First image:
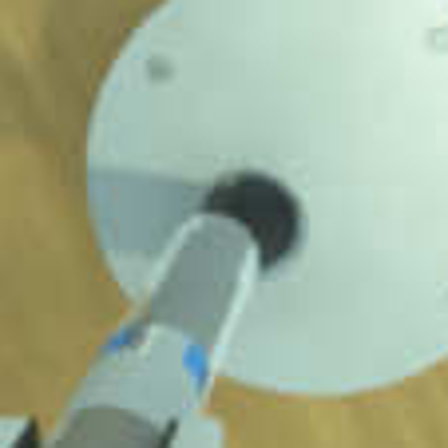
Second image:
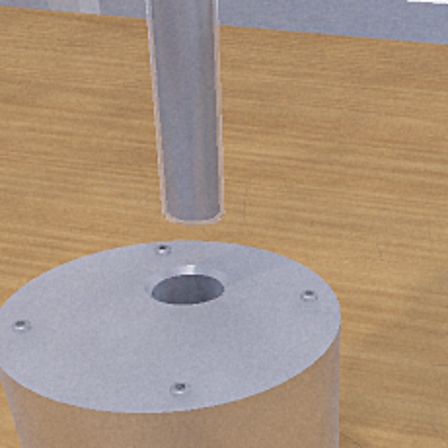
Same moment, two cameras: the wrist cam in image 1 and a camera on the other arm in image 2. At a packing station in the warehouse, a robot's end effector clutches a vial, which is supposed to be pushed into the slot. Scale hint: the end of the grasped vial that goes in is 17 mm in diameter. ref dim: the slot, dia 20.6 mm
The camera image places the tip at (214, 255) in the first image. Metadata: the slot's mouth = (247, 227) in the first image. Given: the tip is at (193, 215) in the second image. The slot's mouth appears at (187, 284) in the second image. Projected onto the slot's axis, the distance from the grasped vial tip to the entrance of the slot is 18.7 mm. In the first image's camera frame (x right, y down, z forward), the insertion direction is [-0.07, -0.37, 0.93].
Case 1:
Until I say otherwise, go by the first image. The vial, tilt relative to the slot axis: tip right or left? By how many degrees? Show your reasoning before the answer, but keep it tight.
Tip at (214, 255)
50 mm back along its center line: (164, 354)
If it were straight, that would be at (187, 354)
The difference has a component of 21.8 px left
At about 6.52 px/mm, that's 21.8 / 6.52 = 3.3 mm
Its tail end leans asin(3.3 / 50) = 4° that way, so its tip points right
Answer: right, 4 degrees
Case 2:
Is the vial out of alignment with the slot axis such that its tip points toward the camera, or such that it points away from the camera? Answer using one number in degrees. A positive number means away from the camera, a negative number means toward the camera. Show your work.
Tip at (214, 255)
50 mm back along its center line: (164, 354)
If it were straight, that would be at (187, 354)
The difference has a component of 5.9 px away from the camera
At about 5.9 px/mm, that's 5.9 / 5.9 = 1.0 mm
Its tail end leans asin(1.0 / 50) = 1° that way, so its tip points toward the camera
Answer: -1
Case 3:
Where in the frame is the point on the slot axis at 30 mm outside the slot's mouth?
(237, 274)
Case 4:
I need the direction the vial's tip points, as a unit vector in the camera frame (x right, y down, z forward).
[0.00, -0.37, 0.93]
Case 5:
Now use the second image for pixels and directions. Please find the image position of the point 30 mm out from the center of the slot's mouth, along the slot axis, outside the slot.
(175, 180)
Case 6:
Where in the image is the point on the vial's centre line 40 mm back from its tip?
(185, 55)
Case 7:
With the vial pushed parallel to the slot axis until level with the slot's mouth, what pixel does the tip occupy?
(200, 278)
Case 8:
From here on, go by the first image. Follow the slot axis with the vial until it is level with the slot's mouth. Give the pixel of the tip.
(222, 227)
